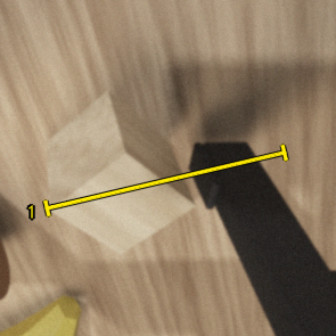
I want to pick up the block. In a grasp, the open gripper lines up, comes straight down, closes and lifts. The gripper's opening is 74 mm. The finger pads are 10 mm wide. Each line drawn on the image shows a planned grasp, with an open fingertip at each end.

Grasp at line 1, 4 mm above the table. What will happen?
It slips out as the fingers close.
